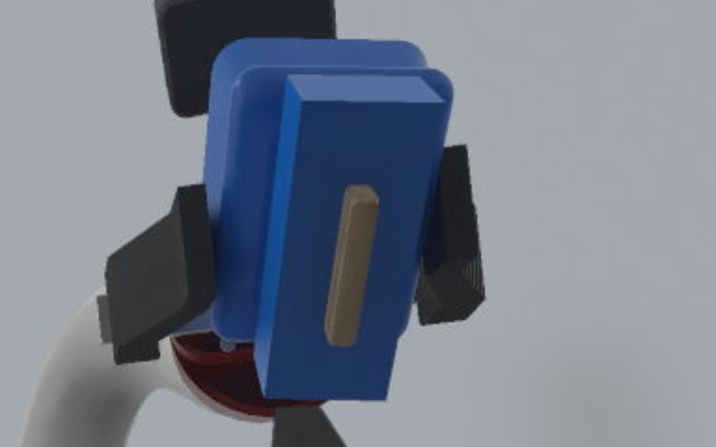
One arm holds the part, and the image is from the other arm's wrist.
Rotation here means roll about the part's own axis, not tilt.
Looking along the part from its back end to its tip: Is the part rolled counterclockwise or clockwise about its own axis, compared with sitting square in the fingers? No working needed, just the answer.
counterclockwise
